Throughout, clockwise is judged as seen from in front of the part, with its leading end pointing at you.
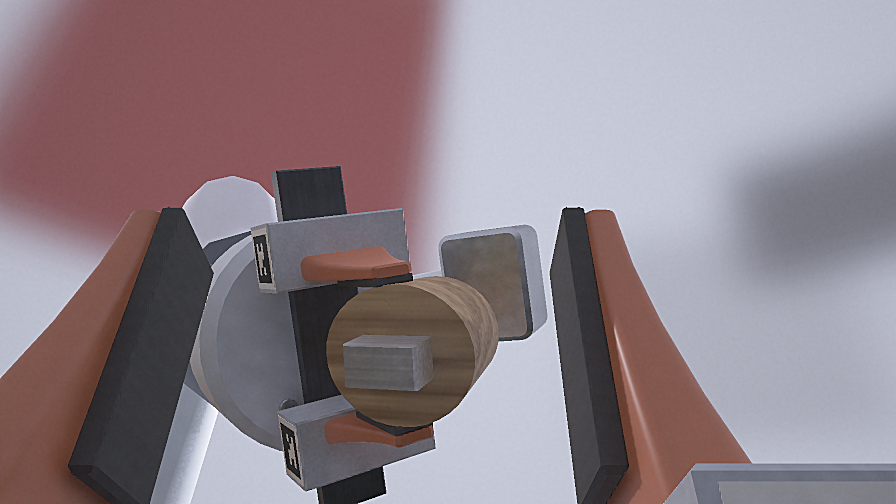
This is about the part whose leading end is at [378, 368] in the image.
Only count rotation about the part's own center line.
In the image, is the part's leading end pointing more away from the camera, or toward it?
toward

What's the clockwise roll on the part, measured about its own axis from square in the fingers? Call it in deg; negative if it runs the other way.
+5.7
